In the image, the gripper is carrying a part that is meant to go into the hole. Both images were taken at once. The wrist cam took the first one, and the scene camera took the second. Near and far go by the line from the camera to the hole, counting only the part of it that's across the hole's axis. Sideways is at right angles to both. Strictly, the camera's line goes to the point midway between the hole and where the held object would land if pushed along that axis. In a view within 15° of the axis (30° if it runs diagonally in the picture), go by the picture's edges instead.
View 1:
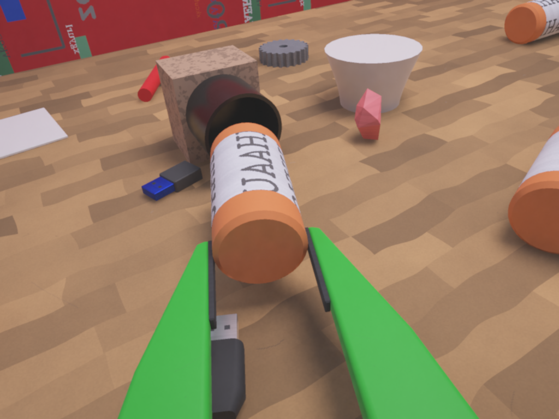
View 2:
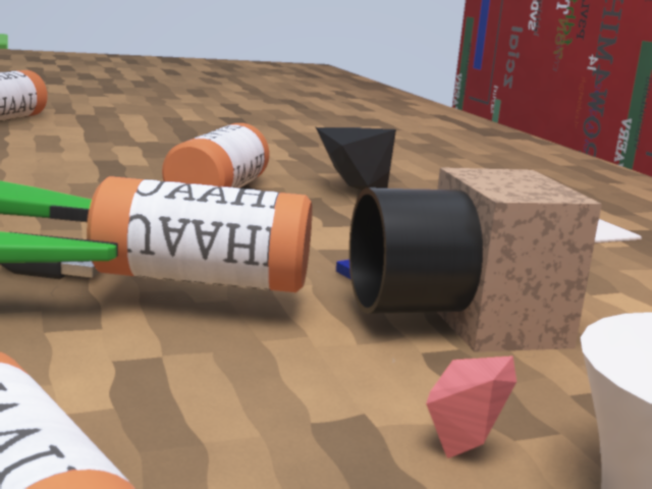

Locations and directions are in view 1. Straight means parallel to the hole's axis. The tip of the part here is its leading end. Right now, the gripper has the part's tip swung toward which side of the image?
Right
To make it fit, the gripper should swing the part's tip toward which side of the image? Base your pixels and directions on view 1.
Left
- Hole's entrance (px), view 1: (244, 134)
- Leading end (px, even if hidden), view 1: (245, 153)
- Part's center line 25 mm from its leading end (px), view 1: (250, 182)
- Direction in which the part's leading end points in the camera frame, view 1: [-0.14, -0.58, 0.80]
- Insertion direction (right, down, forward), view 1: [-0.44, -0.51, 0.74]
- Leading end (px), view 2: (307, 244)
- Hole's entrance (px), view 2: (366, 250)
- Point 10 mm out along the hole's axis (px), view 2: (337, 250)
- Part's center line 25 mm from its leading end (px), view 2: (232, 237)
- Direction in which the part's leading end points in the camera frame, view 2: [0.99, 0.10, -0.05]
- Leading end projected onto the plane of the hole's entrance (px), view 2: (360, 244)
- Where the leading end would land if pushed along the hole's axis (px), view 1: (231, 138)
